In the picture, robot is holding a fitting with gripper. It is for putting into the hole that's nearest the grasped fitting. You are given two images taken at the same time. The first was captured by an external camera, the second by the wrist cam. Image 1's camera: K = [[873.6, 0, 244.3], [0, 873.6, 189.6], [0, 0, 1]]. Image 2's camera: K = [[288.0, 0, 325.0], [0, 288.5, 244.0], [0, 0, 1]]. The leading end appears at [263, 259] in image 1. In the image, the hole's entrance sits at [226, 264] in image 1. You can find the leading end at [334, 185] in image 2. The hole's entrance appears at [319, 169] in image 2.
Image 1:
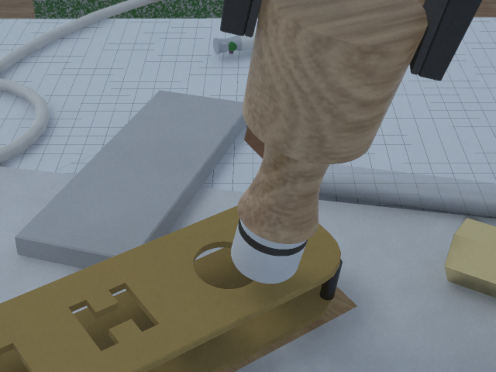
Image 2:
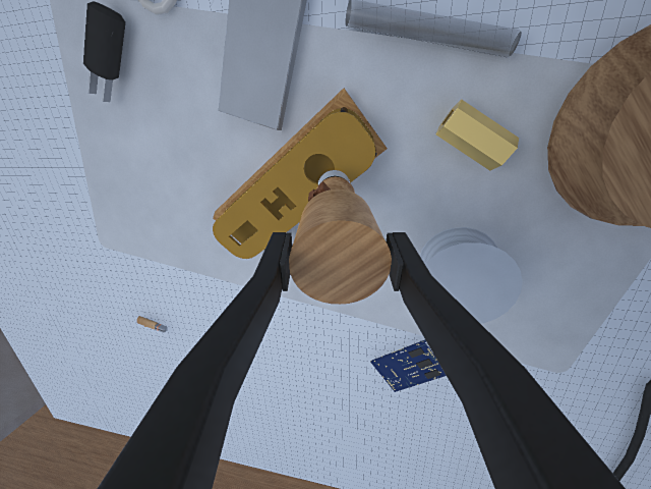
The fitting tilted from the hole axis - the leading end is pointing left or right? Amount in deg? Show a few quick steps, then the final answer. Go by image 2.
Leading end at [334, 185]
50 mm back along its center line: [336, 220]
If it were straight, that would be at [326, 220]
The difference has a component of 10.1 px right
At about 2.0 px/mm, that's 10.1 / 2.0 = 5.0 mm
Its rear end leans asin(5.0 / 50) = 6° that way, so its leading end points left
Answer: left, 6°

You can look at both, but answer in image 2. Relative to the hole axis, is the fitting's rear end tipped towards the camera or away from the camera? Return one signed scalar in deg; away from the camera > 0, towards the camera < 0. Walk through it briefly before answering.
If it were straight, the fitting would be seen about 21° from end-on
It's seen about 20° from end-on
Its rear end leans 21 - 20 = 1° towards the camera, so its leading end points away from the camera
Answer: -1

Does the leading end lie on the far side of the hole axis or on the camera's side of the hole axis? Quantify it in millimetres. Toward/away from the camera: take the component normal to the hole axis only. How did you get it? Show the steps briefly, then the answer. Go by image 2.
Image 2: leading end at [334, 185], hole at [319, 169]
Image 1: leading end at [263, 259], hole at [226, 264]
Let g be the gap along the axis, d the offset away from image 2's camera, and s the offset to the right in image 2
s ≈ 12.5 mm
In image 2 it looks 5.4 mm out along the axis: 0.32 g + 0.94 d - 0.09 s = 5.4
In image 1 it looks 3.0 mm out along the axis: 0.71 g - 0.67 d - 0.21 s = 3.0
Solving: g = 11.0 mm, d = 3.2 mm
Answer: far side, 3.2 mm
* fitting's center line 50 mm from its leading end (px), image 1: [305, 127]
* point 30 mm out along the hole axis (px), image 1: [235, 191]
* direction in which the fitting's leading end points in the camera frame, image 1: [-0.21, 0.74, 0.64]
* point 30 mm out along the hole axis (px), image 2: [312, 185]
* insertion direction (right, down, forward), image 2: [0.11, -0.53, 0.84]
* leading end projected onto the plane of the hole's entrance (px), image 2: [335, 179]
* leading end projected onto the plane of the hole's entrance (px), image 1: [259, 284]

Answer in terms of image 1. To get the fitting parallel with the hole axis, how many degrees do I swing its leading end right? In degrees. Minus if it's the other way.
6

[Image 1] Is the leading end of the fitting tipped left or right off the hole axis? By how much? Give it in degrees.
left, 6°
